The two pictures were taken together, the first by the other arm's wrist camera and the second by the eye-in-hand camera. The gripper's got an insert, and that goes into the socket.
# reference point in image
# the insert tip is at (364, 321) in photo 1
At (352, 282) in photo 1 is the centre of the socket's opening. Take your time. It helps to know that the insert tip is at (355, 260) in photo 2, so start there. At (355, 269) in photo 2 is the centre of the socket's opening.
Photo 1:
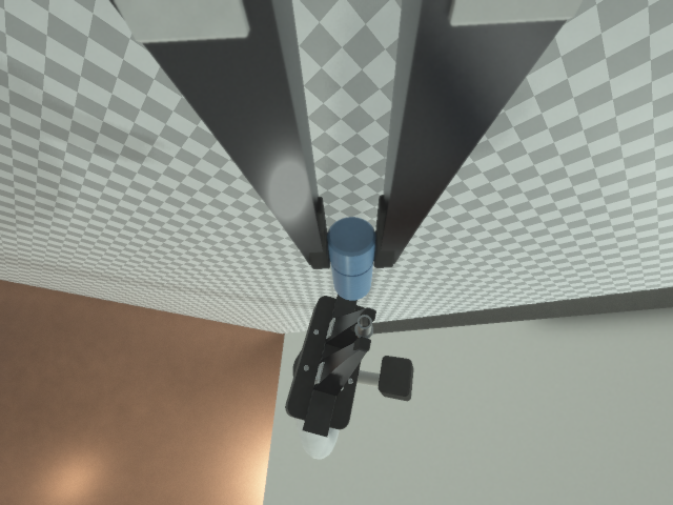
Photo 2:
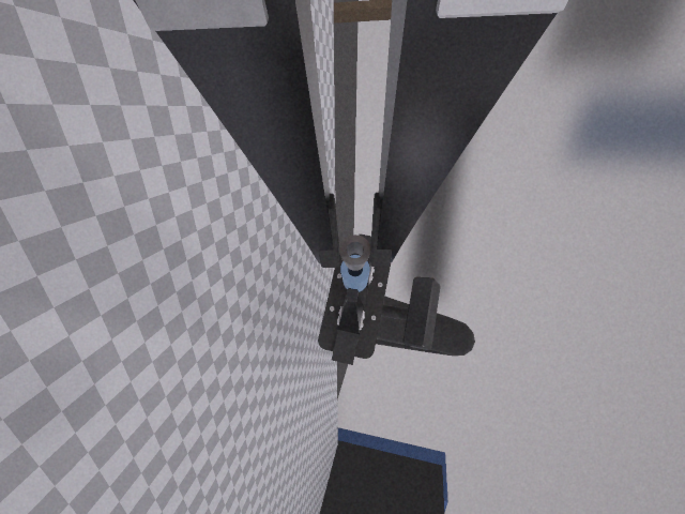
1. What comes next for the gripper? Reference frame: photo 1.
Move the insert 7 mm to the left and 1 mm further from the camera. Then slide it straight in.
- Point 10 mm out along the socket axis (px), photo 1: (352, 292)
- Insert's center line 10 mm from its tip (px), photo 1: (364, 327)
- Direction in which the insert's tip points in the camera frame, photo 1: [-0.05, -0.52, -0.85]
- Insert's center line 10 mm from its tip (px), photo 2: (355, 254)
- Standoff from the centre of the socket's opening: 49 mm
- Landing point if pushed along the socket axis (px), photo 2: (355, 280)
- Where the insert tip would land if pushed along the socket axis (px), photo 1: (367, 286)
